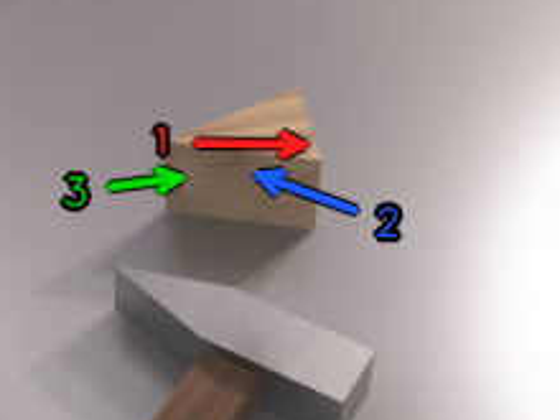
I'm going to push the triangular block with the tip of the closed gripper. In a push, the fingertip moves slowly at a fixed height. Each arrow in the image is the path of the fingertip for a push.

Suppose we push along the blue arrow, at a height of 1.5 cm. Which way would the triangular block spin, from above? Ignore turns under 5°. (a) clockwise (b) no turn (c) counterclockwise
a
